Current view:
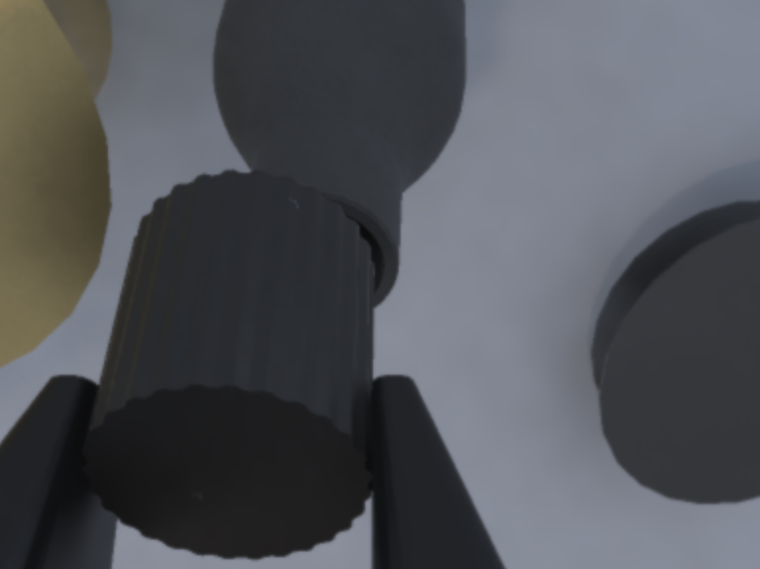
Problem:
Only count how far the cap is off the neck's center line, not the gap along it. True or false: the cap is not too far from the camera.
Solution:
True
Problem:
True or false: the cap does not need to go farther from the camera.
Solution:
False
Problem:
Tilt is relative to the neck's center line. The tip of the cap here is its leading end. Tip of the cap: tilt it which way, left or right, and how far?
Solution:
2° to the right
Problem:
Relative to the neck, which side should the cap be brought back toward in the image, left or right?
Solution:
Right
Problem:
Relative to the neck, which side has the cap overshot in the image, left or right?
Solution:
Left
